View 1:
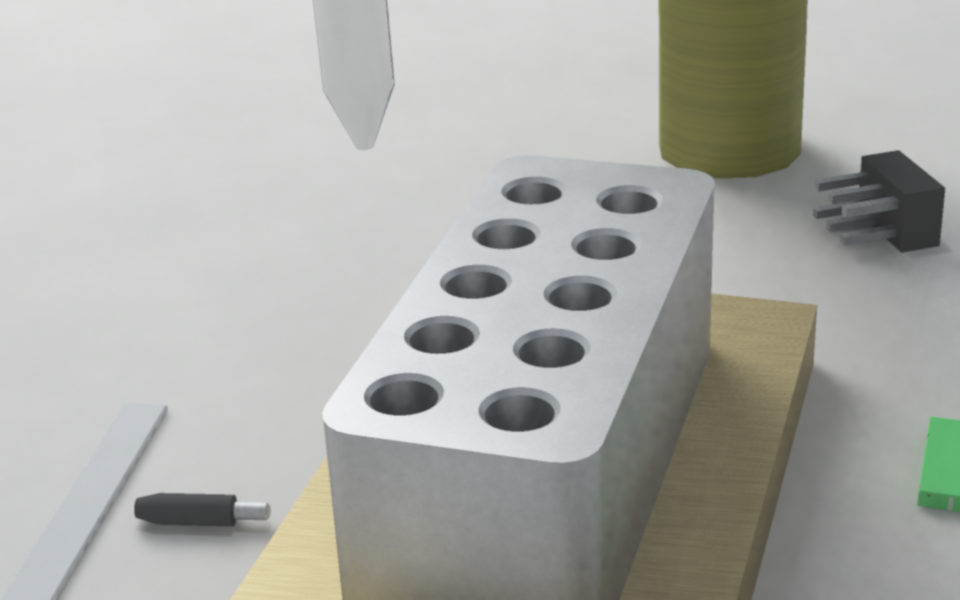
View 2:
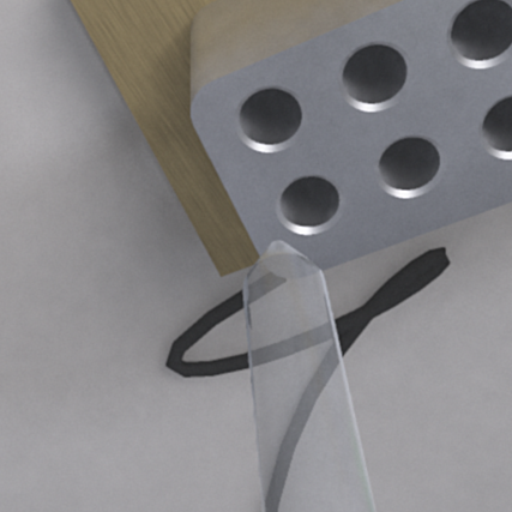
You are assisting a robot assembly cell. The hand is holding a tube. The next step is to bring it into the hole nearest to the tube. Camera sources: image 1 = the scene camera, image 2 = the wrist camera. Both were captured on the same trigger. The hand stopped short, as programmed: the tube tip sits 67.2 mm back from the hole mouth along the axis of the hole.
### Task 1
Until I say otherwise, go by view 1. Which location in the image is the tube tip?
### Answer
[364, 146]
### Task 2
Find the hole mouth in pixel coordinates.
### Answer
[403, 393]
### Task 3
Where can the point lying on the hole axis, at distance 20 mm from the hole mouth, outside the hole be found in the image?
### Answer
[398, 324]
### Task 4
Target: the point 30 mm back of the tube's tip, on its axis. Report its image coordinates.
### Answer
[352, 20]
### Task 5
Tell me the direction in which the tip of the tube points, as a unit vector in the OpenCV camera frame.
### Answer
[0.06, 0.88, 0.47]
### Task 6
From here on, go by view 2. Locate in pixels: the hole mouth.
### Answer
[270, 119]
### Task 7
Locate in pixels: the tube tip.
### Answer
[278, 248]
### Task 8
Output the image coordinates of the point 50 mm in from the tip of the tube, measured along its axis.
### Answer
[302, 409]
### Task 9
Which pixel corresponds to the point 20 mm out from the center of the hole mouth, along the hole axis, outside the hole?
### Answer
[276, 154]
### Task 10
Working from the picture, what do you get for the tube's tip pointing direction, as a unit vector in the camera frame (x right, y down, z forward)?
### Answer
[0.00, -0.51, 0.86]
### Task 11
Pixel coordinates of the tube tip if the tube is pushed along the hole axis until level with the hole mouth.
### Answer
[258, 109]
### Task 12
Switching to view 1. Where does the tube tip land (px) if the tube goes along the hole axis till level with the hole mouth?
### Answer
[385, 395]
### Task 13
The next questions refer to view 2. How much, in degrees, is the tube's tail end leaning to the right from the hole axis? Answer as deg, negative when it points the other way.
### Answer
0
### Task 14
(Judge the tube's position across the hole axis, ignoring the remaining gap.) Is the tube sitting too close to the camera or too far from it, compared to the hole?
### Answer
Too close
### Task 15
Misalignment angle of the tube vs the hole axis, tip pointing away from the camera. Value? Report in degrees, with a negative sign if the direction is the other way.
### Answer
1
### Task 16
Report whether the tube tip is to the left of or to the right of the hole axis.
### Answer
left
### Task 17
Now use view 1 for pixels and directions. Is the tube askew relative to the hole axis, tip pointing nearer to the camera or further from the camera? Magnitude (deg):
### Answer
nearer, 1°
